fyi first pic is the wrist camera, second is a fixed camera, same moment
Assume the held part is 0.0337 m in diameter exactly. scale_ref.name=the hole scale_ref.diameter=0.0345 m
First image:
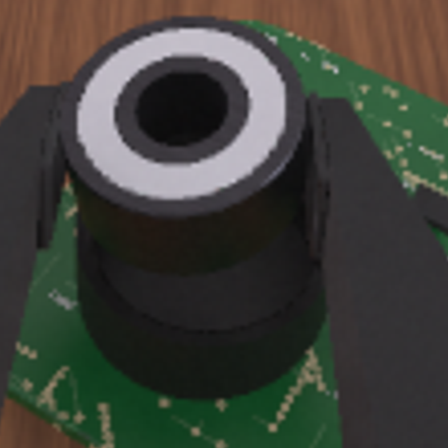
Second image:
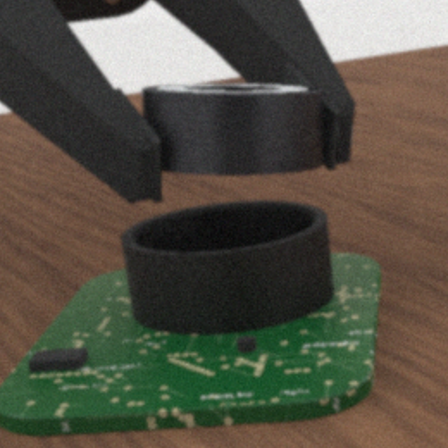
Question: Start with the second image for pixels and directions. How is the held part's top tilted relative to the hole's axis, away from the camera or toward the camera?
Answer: Away

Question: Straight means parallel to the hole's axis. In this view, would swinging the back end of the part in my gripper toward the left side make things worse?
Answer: No

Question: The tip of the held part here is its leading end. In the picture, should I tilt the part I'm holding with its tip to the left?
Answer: No

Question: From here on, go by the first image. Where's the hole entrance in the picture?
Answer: (209, 220)

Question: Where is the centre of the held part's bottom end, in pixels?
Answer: (191, 168)

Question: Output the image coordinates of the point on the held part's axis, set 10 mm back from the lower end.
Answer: (185, 126)

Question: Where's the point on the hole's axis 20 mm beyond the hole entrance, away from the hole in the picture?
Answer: (215, 135)

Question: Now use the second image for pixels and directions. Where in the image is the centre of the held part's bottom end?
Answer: (233, 164)

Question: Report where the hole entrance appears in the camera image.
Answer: (224, 225)

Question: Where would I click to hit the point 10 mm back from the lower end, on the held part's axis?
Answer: (233, 111)

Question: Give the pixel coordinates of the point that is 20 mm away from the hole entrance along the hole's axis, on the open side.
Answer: (212, 121)

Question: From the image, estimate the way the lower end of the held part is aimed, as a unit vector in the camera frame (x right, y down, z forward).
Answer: [-0.01, 0.96, 0.27]

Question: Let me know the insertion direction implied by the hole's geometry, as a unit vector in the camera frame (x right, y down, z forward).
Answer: [0.08, 0.93, 0.35]

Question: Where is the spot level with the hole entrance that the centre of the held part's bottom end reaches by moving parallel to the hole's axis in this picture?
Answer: (240, 223)

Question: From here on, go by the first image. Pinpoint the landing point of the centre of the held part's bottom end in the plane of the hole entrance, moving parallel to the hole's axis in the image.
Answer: (188, 215)
